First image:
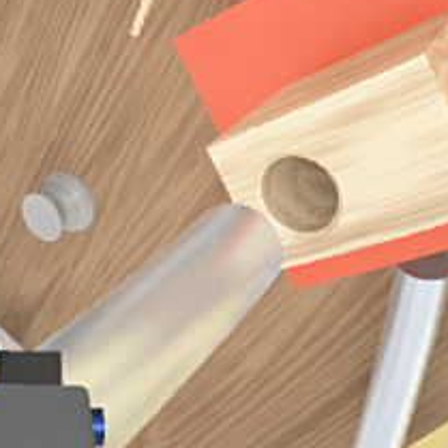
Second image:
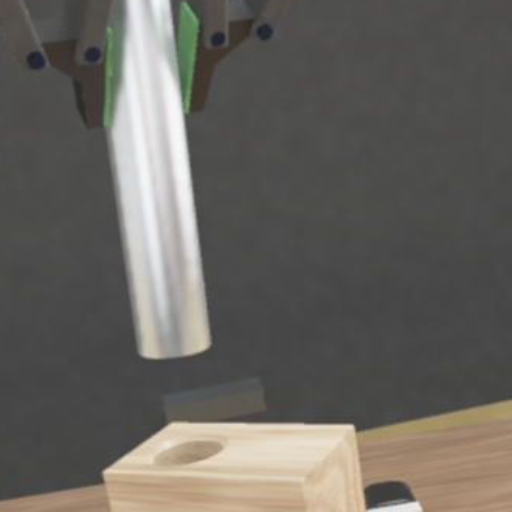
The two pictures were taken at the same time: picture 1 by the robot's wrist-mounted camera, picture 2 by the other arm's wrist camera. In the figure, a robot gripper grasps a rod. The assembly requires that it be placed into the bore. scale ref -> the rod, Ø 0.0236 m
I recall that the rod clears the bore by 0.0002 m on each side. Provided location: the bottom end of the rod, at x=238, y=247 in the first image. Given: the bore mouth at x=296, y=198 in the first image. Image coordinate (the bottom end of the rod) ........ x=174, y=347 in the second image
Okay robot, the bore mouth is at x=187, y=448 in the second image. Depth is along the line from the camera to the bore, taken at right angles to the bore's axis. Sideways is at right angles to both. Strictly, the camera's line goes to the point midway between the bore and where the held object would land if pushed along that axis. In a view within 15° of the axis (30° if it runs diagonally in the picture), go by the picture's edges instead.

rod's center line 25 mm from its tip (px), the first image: x=187, y=297
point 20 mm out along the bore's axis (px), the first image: x=265, y=231
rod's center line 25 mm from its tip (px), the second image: x=164, y=271
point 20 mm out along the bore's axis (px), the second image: x=176, y=392
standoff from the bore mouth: 34.6 mm
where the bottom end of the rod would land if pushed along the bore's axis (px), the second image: x=194, y=445
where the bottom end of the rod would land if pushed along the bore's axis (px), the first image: x=294, y=188

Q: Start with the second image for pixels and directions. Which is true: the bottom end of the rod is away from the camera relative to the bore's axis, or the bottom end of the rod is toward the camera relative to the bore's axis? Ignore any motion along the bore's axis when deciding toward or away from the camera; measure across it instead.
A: away

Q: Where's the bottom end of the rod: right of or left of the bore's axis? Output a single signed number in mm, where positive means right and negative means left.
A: 2.4

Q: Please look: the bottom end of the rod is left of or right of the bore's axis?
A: right

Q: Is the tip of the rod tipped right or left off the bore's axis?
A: left
